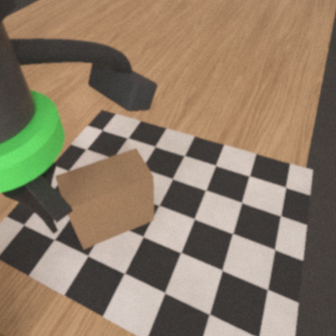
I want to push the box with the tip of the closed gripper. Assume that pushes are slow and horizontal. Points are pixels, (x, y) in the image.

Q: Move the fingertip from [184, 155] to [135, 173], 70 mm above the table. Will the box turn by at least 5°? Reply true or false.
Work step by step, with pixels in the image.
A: In the image, it goes mostly left.
The center of mass is at [109, 200]. Projected to the push's height, it's at [105, 184].
The push's line passes through the center of mass.
Pushing left, through the center of mass, slides it with almost no turn.
Answer: false
